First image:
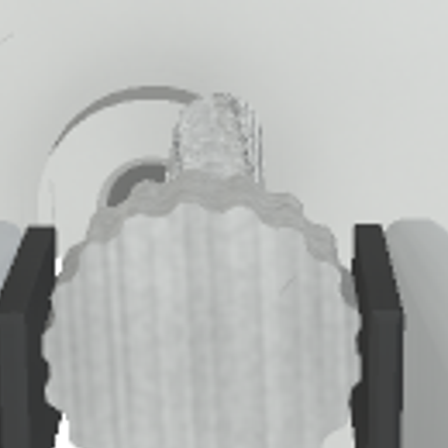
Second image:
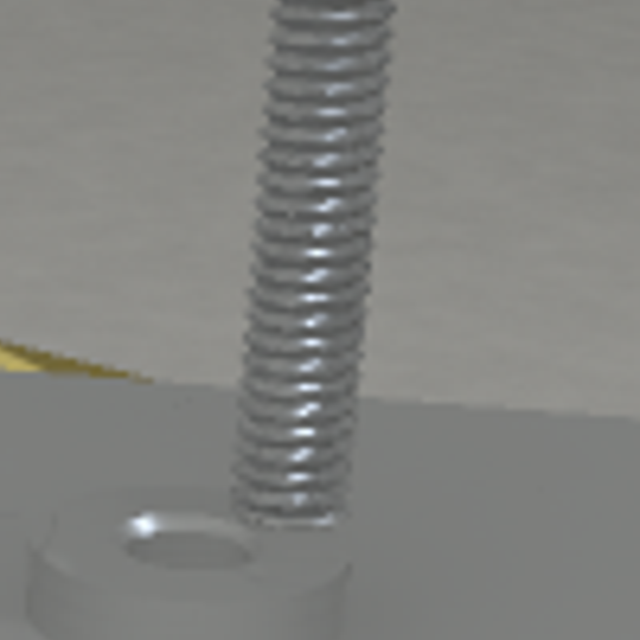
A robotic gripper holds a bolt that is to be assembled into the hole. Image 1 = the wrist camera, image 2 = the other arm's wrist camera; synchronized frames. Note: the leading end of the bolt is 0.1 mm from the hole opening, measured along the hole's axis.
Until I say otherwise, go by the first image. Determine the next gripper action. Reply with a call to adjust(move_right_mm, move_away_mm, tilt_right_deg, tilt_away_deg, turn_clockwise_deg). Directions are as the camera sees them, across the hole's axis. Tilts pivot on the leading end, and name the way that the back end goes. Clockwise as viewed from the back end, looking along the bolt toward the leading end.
adjust(-5.0, 7.8, 0, 0, 0)

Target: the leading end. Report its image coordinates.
[217, 134]

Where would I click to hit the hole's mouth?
[151, 210]

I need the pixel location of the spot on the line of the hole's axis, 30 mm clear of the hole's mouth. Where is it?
[129, 330]

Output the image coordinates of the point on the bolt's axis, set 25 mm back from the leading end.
[212, 218]

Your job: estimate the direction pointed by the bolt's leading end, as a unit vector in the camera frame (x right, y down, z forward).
[-0.04, -0.25, 0.97]

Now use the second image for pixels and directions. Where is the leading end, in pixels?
[288, 510]

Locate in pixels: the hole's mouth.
[188, 541]

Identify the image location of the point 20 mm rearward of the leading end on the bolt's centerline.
[314, 218]

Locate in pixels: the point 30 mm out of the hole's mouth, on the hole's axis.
[223, 85]

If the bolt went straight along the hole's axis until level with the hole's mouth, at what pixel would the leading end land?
[288, 512]

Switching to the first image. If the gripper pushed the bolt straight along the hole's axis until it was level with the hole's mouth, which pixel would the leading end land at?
[217, 134]

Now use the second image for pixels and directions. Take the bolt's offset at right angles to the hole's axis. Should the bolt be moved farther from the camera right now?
No
